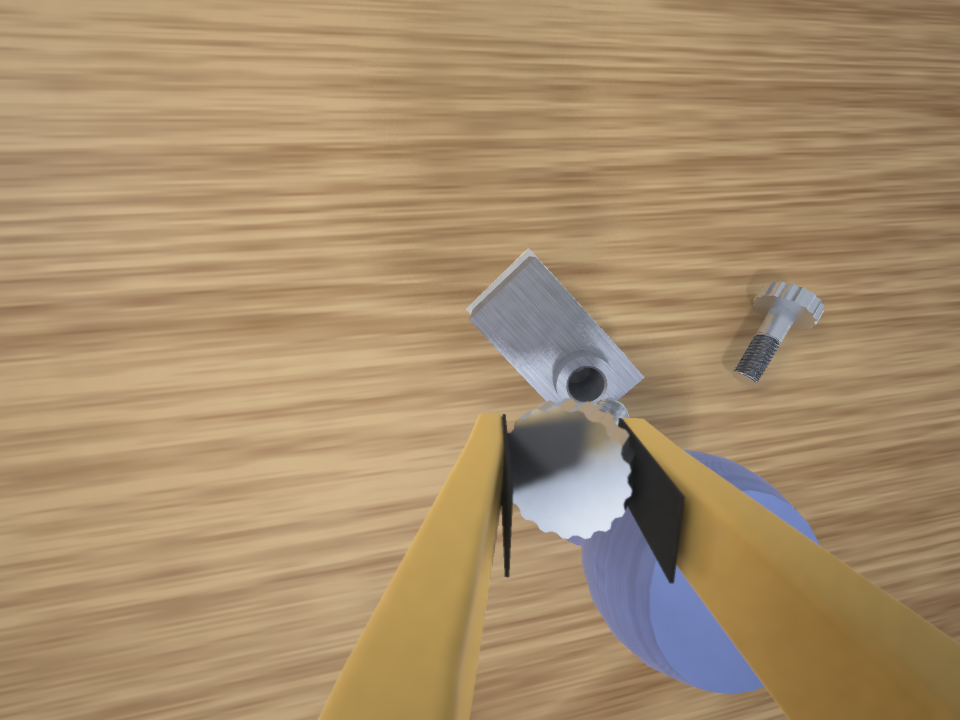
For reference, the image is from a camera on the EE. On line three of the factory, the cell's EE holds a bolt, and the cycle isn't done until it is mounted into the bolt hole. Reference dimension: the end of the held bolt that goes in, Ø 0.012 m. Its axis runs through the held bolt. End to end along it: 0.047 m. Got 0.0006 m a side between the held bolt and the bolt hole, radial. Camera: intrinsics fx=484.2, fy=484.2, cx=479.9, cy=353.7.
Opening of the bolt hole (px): [586, 385]
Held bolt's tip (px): [609, 416]
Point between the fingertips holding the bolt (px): [559, 447]
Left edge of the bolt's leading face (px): [590, 414]
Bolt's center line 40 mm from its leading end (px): [570, 462]
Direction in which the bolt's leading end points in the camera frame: [0.45, -0.14, 0.88]
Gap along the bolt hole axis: 34.8 mm
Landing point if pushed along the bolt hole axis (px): [586, 384]
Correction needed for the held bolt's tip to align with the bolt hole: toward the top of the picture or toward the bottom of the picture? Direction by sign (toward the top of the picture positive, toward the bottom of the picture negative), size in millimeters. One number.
-0.3
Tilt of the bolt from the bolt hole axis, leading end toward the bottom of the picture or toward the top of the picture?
Down
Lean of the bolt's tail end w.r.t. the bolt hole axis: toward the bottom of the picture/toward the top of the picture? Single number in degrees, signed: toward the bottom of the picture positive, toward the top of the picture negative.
-3
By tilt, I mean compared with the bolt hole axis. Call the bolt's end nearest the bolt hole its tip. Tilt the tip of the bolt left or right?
Left
